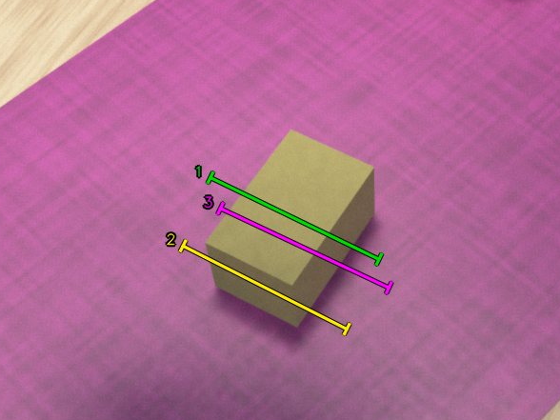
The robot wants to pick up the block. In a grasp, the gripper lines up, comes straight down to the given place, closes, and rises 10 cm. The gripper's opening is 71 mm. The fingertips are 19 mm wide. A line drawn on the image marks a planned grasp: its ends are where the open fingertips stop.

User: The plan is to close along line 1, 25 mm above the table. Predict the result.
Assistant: It's held firmly, and lifts cleanly.
